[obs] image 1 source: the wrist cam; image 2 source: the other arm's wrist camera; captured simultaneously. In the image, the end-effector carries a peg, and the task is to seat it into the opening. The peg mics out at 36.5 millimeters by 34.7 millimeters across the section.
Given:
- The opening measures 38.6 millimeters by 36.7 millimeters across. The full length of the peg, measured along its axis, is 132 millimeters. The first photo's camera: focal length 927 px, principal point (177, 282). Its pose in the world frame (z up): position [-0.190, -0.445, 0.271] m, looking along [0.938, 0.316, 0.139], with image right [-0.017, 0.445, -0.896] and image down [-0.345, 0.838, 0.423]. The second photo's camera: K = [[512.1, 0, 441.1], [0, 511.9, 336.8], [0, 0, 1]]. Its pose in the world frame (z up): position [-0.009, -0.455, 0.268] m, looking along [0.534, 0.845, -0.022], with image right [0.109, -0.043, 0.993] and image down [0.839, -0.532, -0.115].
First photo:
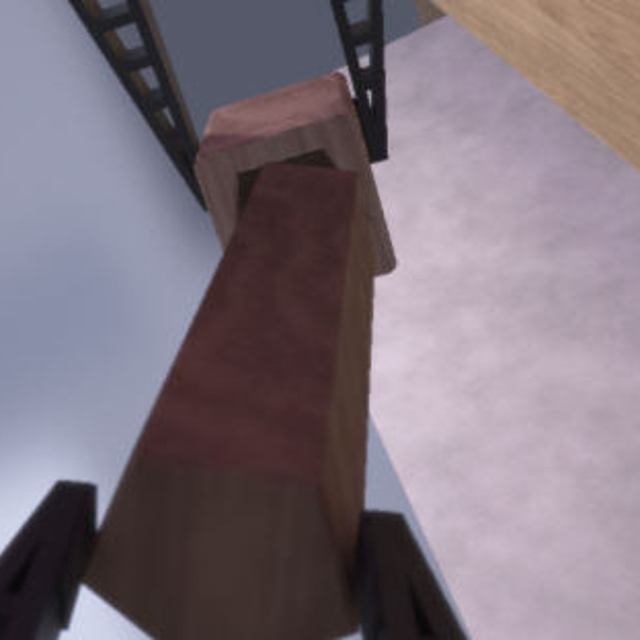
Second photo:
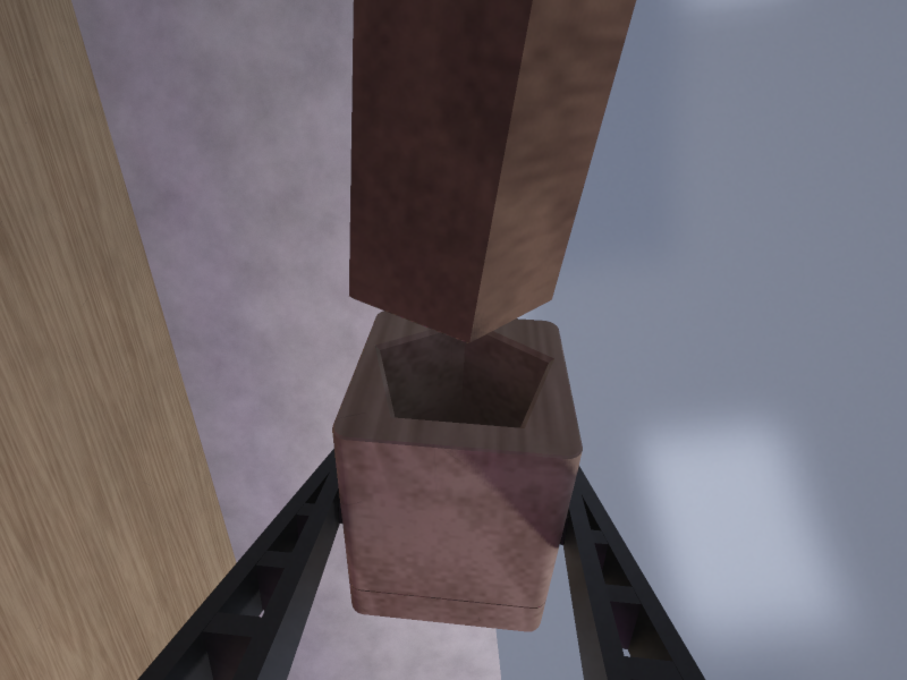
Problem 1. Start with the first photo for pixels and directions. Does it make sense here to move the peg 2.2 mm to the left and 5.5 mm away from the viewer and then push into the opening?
No. Tilt the peg's back end 6° to the right, pivoting on its leading end. Turn it 22° anticlockwise, as seen from its back end. Then make that move, and push it straight in.
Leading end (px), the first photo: (305, 225)
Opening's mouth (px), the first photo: (296, 216)
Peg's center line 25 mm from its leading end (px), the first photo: (296, 260)
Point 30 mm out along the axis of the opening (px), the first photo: (297, 257)
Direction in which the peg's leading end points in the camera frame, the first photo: [0.21, -0.38, 0.90]
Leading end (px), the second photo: (448, 284)
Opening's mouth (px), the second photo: (462, 368)
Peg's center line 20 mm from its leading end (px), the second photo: (463, 178)
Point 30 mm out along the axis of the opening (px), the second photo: (470, 237)
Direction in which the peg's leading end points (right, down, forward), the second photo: [-0.12, 0.81, 0.57]
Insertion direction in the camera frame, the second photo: [-0.03, 0.84, 0.53]
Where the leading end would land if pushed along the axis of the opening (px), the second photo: (444, 380)
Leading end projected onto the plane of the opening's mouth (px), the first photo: (303, 197)
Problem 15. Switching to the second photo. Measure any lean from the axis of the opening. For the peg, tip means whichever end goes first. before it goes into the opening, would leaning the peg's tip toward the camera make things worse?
no
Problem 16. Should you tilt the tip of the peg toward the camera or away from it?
toward
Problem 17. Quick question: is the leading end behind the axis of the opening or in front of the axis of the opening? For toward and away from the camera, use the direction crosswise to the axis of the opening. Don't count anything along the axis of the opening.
In front
